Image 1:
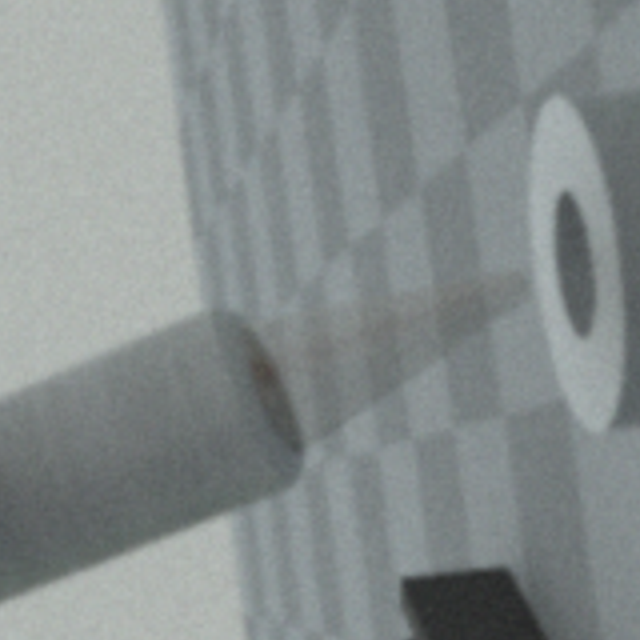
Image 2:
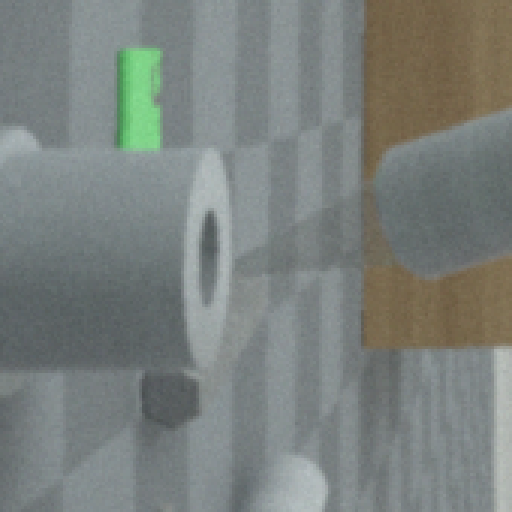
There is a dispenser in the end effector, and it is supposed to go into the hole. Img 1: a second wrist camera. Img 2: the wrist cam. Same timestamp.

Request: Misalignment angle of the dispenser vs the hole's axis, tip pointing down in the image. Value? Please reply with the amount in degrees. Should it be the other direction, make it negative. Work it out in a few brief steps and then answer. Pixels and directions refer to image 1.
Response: Tip at [528, 282]
30 mm back along its center line: [82, 466]
If it were straight, that would be at [32, 340]
The difference has a component of 134.5 px down in the image
At about 16.0 px/mm, that's 134.5 / 16.0 = 8.4 mm
Its rear end leans asin(8.4 / 30) = 16° that way, so its tip points up in the image
So: -16
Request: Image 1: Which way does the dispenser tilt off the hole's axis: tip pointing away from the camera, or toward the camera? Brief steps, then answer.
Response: If it were straight, the dispenser would be seen about 77° from end-on
It's seen about 94° from end-on
Its rear end leans 94 - 77 = 17° away from the camera, so its tip points toward the camera
So: Toward
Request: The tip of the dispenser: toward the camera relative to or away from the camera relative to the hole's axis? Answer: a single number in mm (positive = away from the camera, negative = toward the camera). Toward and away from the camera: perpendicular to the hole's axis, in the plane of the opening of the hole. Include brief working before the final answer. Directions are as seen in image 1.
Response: Image 1: tip at [528, 282], hole at [573, 264]
Image 2: tip at [239, 267], hole at [208, 258]
Let g be the gap along the axis, d the offset away from image 1's camera, and s the offset downward in image 1
s ≈ 0.7 mm
In image 1 it looks 2.7 mm out along the axis: 0.97 g + 0.24 d = 2.7
In image 2 it looks 0.8 mm across the axis (down is positive): -1.0 d + 0.02 s = 0.8
Solving: g = 3.0 mm, d = -0.8 mm
So: -0.8
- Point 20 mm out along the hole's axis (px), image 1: [243, 303]
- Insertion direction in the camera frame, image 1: [0.99, -0.12, -0.06]
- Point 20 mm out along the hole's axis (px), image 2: [423, 256]
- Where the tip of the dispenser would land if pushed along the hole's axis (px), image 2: [206, 267]
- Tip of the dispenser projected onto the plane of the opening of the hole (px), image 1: [578, 276]
